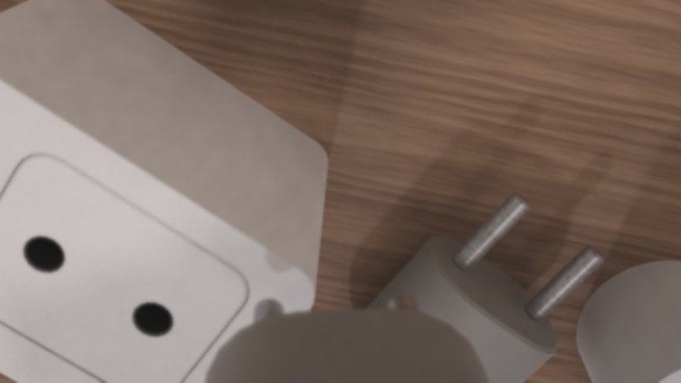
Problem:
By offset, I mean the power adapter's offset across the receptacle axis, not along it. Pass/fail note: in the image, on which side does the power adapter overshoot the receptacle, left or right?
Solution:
Right
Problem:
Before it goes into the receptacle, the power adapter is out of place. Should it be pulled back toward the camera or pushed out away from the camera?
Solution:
Pushed out
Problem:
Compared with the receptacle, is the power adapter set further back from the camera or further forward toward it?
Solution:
Further forward
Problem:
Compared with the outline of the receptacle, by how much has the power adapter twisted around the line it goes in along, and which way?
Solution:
Anticlockwise, 36°.
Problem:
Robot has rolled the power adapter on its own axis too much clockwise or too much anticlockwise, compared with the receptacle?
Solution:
anticlockwise
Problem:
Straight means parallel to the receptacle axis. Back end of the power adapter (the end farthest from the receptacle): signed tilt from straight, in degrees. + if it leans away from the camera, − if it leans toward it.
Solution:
-4°
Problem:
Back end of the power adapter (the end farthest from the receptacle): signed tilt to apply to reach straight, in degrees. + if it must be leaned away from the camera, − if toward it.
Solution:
4°
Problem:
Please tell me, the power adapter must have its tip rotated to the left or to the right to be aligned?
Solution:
To the right.
